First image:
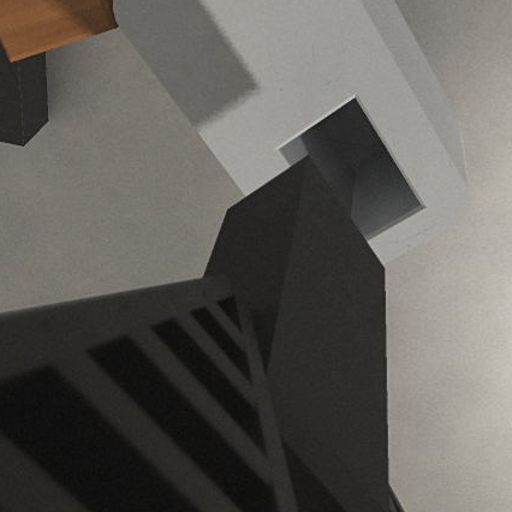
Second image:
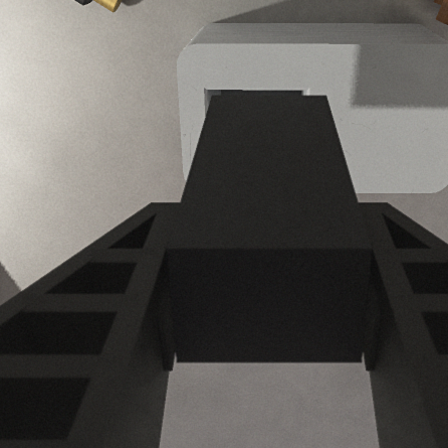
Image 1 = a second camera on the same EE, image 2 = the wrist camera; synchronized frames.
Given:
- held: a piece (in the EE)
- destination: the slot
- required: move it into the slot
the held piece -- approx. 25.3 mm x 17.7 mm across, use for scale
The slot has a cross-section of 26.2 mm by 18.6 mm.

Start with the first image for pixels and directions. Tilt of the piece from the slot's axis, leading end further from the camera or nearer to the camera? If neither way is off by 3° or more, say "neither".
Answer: neither
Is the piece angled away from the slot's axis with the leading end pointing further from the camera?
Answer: Yes
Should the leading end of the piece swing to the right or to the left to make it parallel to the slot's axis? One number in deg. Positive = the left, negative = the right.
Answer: -1
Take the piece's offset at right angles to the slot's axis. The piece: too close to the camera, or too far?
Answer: Too far
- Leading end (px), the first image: (307, 239)
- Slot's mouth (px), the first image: (350, 178)
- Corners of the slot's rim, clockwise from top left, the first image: (278, 150), (354, 98), (421, 206), (346, 249)
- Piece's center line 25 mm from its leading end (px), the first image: (296, 308)
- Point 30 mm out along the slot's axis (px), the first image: (341, 247)
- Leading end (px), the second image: (269, 134)
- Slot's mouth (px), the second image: (257, 125)
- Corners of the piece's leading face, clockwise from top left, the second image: (211, 95), (326, 95), (323, 170), (215, 170)
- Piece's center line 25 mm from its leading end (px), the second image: (269, 174)
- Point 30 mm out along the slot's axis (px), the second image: (253, 160)
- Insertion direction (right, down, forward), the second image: [0.01, -0.45, 0.89]
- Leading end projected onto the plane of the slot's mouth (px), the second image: (270, 105)
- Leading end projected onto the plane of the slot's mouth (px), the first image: (319, 178)
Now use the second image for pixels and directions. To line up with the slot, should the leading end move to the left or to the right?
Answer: Left
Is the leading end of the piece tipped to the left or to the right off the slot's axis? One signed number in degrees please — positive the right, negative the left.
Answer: -1
